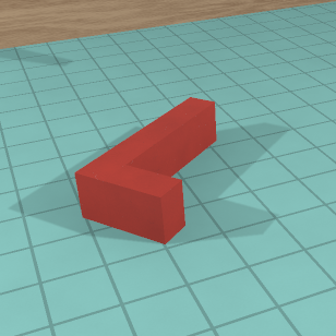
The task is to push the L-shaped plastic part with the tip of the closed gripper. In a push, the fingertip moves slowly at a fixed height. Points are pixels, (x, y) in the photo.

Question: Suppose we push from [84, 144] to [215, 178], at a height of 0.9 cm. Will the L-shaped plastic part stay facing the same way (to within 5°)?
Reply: No.
